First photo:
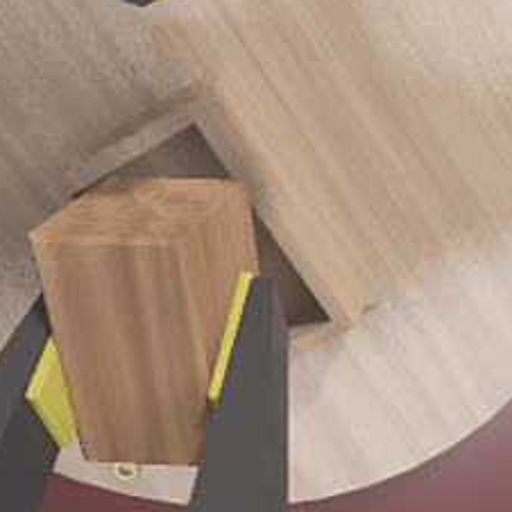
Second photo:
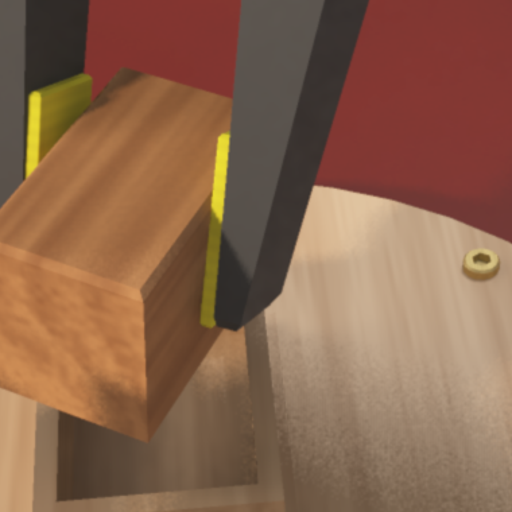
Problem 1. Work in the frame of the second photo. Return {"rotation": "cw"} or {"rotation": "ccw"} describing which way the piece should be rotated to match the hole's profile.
{"rotation": "ccw"}
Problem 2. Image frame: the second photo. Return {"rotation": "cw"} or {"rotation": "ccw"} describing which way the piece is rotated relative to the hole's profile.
{"rotation": "cw"}
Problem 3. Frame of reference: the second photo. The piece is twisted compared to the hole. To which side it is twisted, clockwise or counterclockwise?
Clockwise
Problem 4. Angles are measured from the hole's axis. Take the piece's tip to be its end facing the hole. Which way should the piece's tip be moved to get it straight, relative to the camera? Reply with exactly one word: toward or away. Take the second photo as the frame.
toward
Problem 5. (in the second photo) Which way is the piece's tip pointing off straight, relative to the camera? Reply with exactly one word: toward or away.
away
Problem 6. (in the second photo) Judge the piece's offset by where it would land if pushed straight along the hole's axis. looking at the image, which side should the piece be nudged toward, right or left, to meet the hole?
right
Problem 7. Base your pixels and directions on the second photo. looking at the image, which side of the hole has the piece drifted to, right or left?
left
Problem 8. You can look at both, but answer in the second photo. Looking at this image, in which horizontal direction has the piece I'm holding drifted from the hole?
To the left.
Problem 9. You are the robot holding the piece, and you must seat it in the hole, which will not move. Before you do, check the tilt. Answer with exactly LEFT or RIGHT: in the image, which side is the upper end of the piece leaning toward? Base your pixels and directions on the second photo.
RIGHT
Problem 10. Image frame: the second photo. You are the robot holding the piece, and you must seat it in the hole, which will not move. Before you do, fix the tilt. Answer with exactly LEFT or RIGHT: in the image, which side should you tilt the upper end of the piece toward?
LEFT
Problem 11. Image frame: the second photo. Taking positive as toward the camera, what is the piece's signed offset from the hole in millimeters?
-1 mm
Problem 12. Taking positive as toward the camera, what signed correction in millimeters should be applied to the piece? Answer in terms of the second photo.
+1 mm
